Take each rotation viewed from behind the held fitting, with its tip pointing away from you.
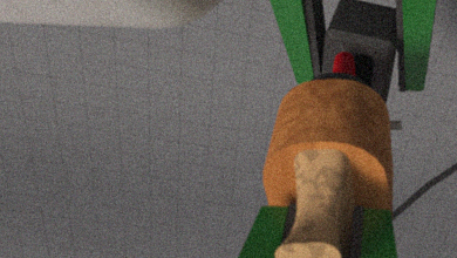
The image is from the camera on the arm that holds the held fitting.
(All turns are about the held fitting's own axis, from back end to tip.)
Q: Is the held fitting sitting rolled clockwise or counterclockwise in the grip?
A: Counterclockwise
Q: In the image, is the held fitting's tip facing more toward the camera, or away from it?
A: Away
